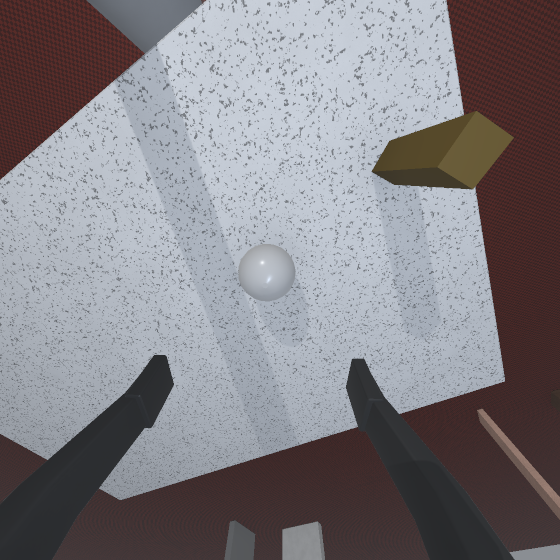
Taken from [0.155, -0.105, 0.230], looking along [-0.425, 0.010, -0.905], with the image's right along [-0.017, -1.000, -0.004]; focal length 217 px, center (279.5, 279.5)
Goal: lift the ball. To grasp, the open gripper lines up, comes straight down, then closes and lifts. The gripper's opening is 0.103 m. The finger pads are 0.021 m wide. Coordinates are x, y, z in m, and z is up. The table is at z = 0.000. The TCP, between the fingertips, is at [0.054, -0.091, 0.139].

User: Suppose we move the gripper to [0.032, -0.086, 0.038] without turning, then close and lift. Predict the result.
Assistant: A finger catches its edge, and pushes it aside.
